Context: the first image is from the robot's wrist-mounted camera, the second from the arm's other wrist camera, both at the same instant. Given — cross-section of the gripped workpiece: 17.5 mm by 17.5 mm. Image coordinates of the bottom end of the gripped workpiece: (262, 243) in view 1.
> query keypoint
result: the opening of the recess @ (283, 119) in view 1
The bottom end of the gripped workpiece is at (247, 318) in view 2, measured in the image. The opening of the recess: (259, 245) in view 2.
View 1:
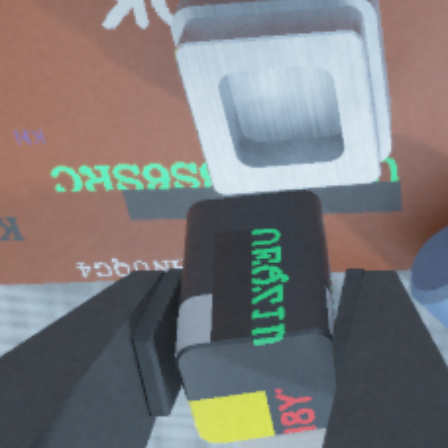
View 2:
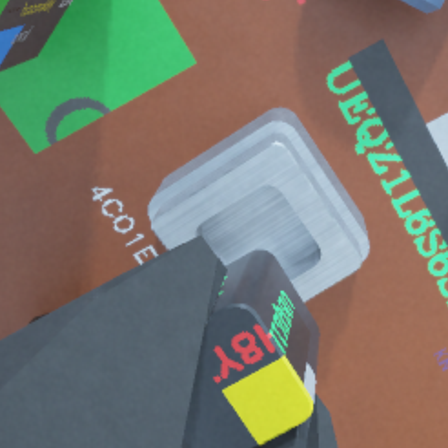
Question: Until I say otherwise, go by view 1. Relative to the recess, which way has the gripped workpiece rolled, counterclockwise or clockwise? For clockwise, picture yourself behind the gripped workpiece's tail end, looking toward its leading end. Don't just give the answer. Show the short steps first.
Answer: Across its leading end, its midline runs from (196, 251) to (326, 236)
Matched to the recess, that would run from (197, 253) to (325, 233)
So it's rolled about 3° clockwise
Answer: Clockwise
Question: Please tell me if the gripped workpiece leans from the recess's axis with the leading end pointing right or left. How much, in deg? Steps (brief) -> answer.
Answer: Leading end at (262, 243)
20 mm back along its center line: (264, 351)
If it were straight, that would be at (245, 352)
The difference has a component of 18.4 px right
At about 8.54 px/mm, that's 18.4 / 8.54 = 2.2 mm
Its tail end leans asin(2.2 / 20) = 6° that way, so its leading end points left
Answer: 6° left
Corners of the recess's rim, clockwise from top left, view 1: (214, 73), (331, 64), (347, 160), (239, 169)
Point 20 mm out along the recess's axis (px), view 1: (272, 192)
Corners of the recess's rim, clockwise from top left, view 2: (188, 231), (272, 178), (327, 258), (247, 307)
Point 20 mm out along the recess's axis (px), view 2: (252, 286)
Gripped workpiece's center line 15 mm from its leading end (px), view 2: (234, 355)
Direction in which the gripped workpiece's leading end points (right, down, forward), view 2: [-0.07, -0.29, 0.96]
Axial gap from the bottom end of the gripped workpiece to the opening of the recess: 31.8 mm
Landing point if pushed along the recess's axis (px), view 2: (259, 247)
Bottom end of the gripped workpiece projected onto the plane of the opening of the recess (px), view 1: (281, 118)
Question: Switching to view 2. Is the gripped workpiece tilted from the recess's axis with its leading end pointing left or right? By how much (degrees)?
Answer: 4° right
